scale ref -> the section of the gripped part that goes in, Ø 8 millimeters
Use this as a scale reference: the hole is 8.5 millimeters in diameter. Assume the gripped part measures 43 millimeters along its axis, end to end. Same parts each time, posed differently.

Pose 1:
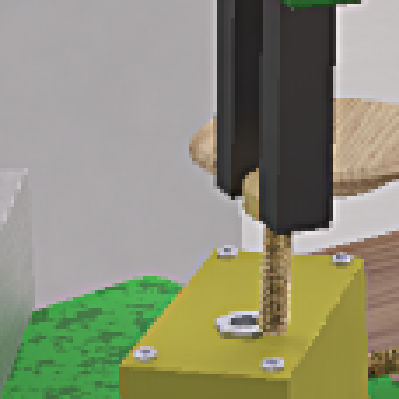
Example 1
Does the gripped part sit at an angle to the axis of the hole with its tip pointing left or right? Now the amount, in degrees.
Left, 5°
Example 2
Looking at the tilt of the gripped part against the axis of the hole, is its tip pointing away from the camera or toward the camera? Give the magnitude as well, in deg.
Away, 10°
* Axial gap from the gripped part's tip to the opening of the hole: 0.8 mm

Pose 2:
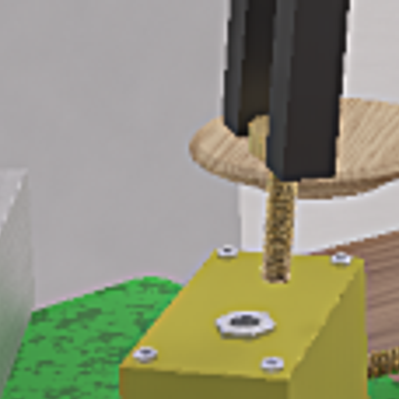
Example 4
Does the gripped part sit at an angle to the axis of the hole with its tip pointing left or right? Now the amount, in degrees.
Left, 6°
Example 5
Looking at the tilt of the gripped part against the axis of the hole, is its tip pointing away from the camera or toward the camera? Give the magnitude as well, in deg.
Away, 5°
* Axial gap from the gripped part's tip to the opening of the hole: 10.7 mm

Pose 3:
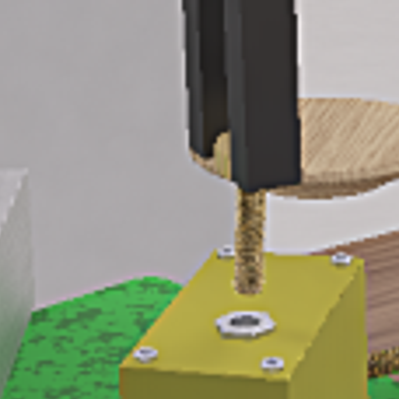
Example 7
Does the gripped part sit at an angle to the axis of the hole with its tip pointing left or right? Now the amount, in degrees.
Left, 4°
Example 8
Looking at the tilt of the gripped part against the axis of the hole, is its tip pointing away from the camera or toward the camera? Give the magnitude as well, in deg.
Away, 9°
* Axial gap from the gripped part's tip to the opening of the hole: 8.9 mm

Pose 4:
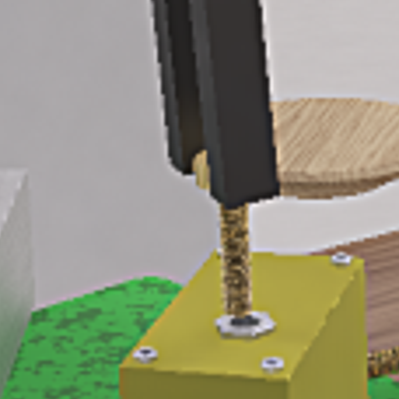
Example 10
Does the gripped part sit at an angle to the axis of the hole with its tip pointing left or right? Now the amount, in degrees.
0°
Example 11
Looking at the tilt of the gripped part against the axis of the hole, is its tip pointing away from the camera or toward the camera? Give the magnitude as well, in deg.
0°
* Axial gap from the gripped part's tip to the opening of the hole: 2.5 mm

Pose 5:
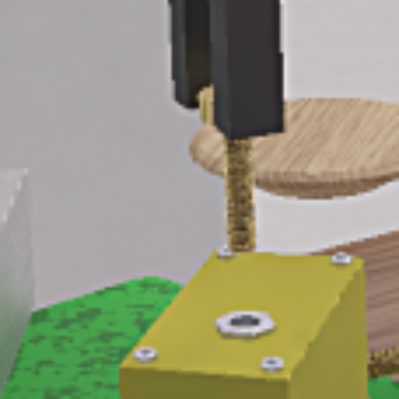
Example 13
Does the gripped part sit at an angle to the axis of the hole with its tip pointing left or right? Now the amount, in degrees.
0°
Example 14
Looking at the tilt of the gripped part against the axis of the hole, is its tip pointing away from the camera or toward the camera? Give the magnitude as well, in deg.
0°
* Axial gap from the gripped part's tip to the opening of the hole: 20.1 mm

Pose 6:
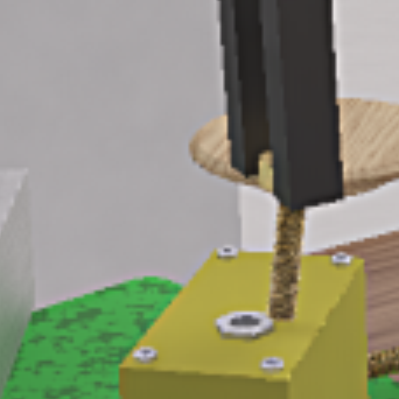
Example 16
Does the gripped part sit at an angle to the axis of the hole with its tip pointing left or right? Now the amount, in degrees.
Left, 8°
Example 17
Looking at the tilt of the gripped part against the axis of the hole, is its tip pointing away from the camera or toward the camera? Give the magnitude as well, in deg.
Toward, 3°
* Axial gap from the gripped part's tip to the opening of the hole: 0.7 mm

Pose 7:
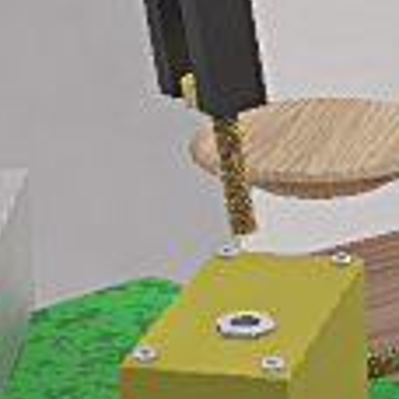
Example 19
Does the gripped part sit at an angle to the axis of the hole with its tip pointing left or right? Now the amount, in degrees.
Right, 7°
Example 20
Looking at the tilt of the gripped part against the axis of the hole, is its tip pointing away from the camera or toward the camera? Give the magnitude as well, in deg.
Toward, 3°
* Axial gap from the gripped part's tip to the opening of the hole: 25.2 mm

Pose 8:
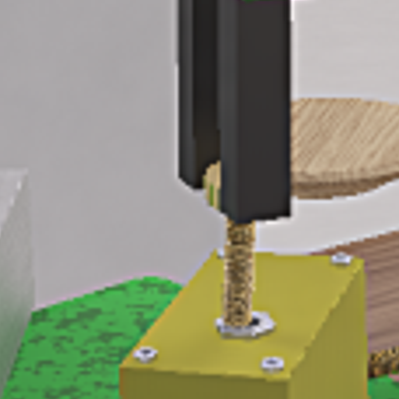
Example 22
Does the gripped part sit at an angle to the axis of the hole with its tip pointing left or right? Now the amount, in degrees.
Left, 4°
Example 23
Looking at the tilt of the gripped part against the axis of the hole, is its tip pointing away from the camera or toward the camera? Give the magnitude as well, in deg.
Away, 9°
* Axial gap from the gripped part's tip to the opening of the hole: 0.8 mm
